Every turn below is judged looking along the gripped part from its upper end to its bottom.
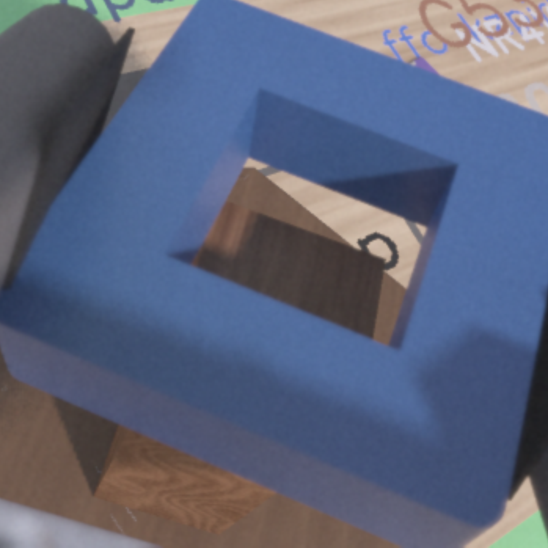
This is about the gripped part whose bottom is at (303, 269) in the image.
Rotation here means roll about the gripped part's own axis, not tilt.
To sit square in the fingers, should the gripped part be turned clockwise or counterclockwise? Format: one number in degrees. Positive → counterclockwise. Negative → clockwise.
9
